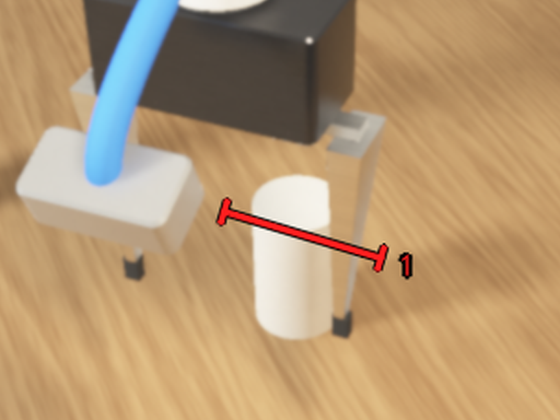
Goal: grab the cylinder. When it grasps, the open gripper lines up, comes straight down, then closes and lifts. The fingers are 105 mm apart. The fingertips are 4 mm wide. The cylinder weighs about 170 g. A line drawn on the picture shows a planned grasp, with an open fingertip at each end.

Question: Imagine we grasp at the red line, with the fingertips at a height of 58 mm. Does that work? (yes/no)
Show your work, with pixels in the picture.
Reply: Open fingertips: [224, 211] and [380, 258]
Way in: clear.
The fingers overlap it by 28 mm from their tips.
Width at the pads: 51 mm
Once gripped, the pads press on it about 10° from head-on.
Weight: about 170 g
Center of mass: [297, 258], 5 mm horizontally from the middle of where it's gripped
The pads can hold that.
Answer: yes
